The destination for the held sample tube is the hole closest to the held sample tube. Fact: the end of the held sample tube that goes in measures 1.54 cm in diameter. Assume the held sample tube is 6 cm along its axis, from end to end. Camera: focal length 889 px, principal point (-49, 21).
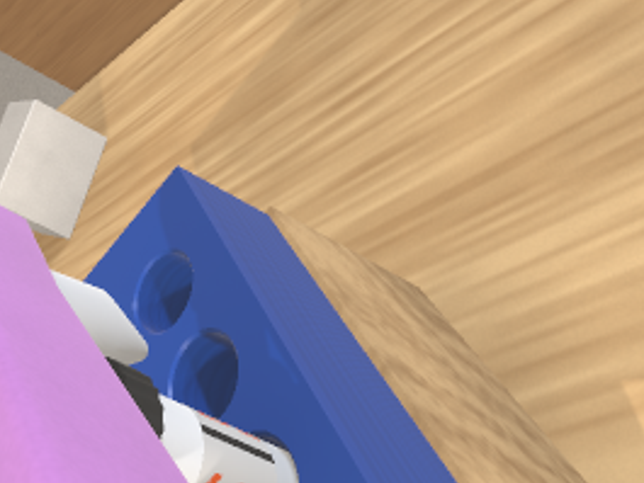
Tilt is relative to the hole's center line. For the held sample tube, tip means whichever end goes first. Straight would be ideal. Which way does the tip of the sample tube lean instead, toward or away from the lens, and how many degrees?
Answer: Away from the lens, 12°
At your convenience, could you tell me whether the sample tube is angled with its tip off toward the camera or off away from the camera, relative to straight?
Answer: Away
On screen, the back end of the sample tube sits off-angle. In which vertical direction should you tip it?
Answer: Up
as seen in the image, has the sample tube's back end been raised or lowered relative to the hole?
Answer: it's been lowered.
